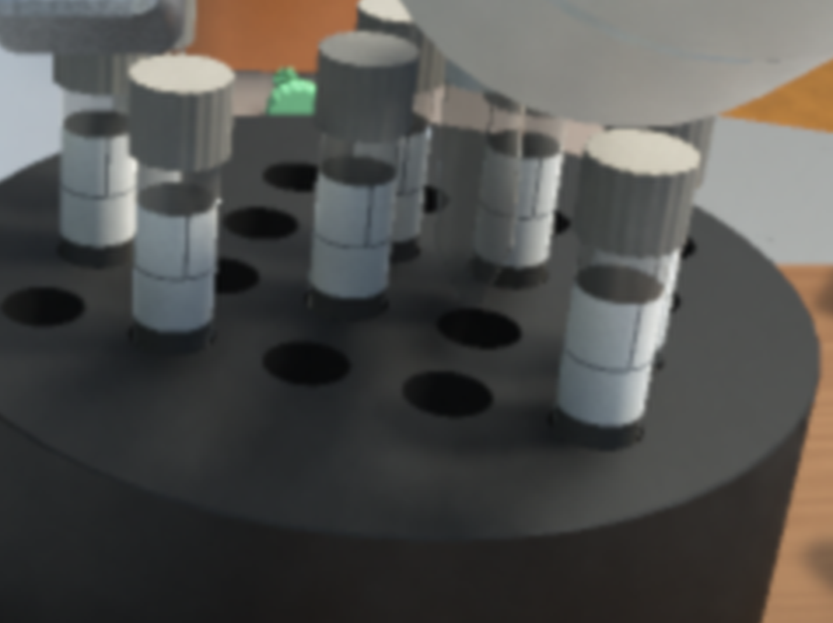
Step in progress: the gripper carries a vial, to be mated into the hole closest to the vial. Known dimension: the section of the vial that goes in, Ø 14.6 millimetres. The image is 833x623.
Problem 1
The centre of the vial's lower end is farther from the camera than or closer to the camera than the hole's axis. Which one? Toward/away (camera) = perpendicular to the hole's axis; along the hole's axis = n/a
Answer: Farther
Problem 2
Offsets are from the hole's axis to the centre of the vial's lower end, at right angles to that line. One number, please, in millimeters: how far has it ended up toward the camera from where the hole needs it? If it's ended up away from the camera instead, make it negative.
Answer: -6.8 mm
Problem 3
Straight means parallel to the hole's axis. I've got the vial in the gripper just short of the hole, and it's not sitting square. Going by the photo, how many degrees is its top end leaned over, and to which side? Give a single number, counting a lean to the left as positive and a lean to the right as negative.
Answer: 3.0°
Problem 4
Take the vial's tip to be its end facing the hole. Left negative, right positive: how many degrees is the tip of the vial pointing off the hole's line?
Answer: 3.0°
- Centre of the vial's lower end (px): (470, 303)
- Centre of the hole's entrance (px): (479, 328)
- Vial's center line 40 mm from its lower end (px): (483, 108)
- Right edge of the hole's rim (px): (522, 333)
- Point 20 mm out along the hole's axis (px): (491, 233)
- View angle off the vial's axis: 62.5°
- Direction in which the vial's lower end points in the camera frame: [0.02, 0.88, 0.47]
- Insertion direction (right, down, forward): [-0.04, 0.88, 0.47]
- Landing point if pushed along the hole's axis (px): (469, 310)
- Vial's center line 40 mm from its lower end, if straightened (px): (495, 109)
